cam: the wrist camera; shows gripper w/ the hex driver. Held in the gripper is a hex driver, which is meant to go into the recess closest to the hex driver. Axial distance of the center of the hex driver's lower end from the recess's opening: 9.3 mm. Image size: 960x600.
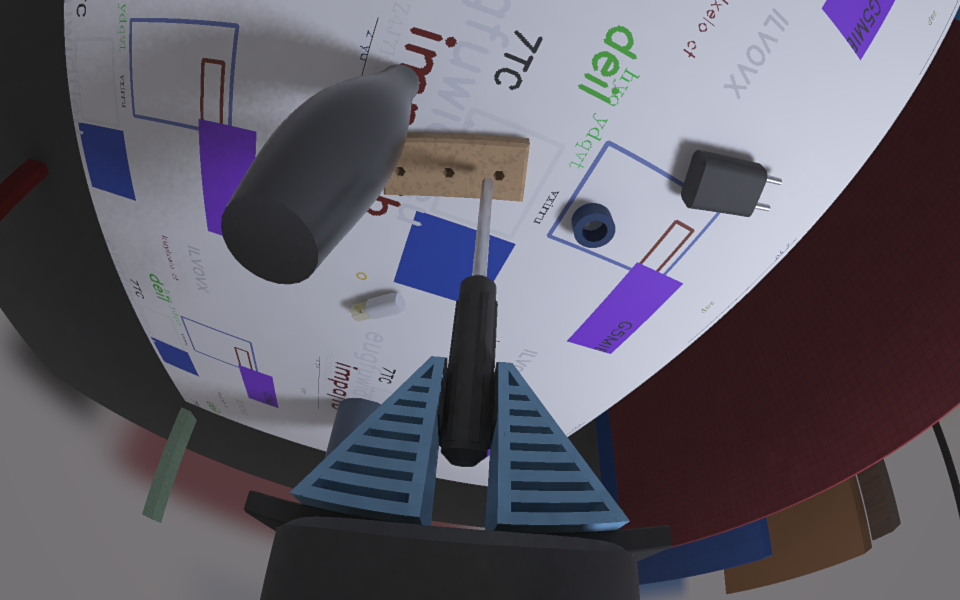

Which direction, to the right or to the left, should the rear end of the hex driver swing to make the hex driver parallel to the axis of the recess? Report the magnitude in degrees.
0°
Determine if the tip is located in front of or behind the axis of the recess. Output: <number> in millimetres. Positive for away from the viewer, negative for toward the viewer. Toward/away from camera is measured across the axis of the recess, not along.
-1
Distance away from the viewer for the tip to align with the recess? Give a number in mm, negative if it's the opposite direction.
1
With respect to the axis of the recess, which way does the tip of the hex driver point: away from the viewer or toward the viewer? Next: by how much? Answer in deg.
6° toward
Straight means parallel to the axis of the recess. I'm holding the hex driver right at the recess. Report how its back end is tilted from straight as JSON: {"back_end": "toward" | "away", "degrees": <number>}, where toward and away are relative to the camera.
{"back_end": "away", "degrees": 6}
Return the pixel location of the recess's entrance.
(498, 175)
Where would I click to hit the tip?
(487, 181)
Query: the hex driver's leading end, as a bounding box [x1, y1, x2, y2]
[482, 177, 493, 185]
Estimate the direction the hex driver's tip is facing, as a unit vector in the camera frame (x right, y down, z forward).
[0.06, -0.79, 0.61]
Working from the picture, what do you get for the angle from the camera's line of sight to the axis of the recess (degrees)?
28
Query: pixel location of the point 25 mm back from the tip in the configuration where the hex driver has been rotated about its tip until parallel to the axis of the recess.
(485, 209)
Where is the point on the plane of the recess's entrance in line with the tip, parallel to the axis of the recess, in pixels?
(488, 172)
